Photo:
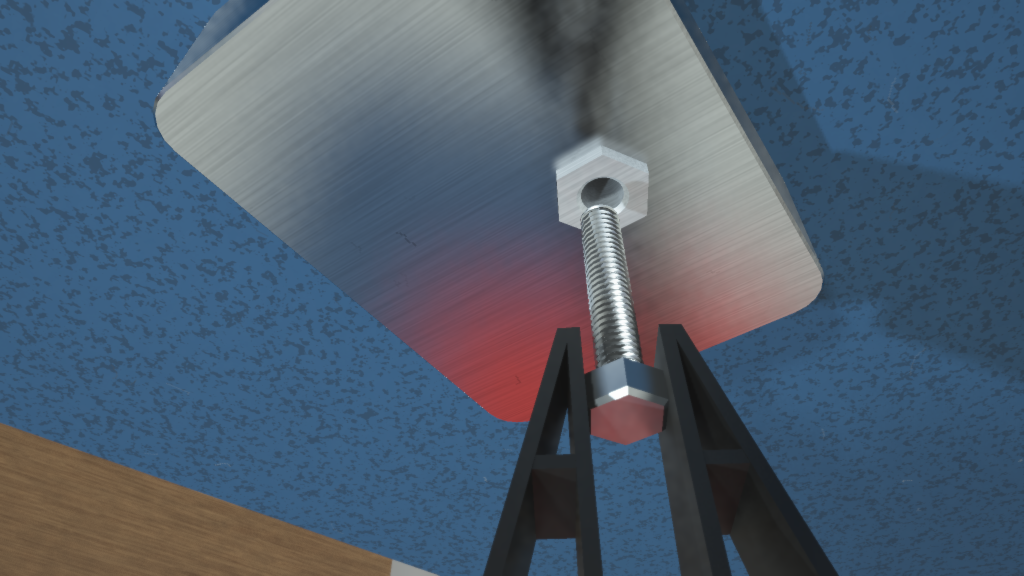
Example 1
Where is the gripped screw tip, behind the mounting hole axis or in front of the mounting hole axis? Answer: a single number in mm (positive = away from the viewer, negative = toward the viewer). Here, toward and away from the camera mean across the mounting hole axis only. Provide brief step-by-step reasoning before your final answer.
Tip at [599, 219], mounting hole at [602, 198]
Gap along the axis ≈ 10.1 mm
Pushed straight in, it lands at [594, 180]
Its miss has a component of 19.0 px toward the viewer
Scale that way ≈ 4.95 px/mm
Offset = 19.0 / 4.95 = 3.8 mm
So: -3.8

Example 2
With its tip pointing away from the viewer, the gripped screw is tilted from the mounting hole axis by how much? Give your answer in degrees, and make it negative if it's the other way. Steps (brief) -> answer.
If it were straight, the gripped screw would be seen about 39° from end-on
It's seen about 38° from end-on
Its tail end leans 39 - 38 = 1° toward the viewer, so its tip points away from the viewer
So: 1
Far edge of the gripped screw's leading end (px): [601, 234]
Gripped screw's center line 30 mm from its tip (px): [619, 370]
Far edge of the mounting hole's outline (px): [604, 214]
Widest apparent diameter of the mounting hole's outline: 43 px
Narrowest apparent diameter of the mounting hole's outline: 34 px
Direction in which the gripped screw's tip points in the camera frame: [0.00, -0.67, 0.74]
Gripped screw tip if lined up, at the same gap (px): [608, 237]
